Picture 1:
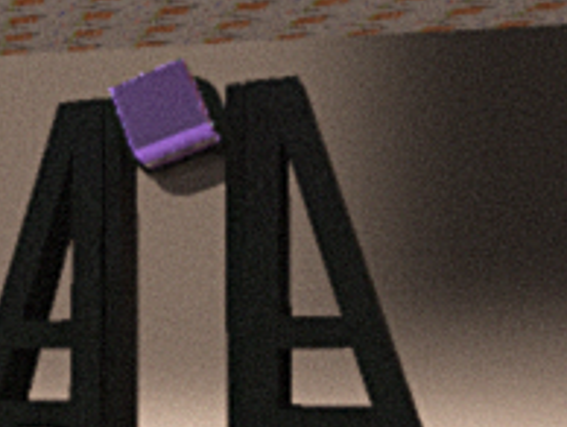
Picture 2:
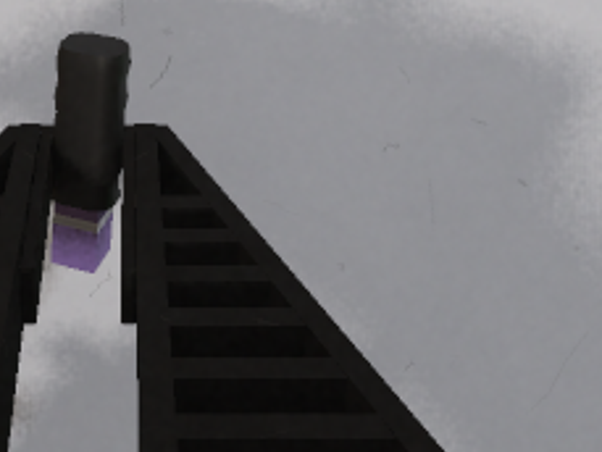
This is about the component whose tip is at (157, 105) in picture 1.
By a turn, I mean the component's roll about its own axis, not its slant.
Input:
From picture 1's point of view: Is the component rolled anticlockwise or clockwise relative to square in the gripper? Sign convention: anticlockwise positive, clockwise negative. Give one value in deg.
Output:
18.7

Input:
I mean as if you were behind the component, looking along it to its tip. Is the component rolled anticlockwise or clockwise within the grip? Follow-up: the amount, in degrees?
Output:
18.7° clockwise

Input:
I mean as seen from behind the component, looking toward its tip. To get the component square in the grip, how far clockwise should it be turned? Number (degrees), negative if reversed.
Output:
-18.7
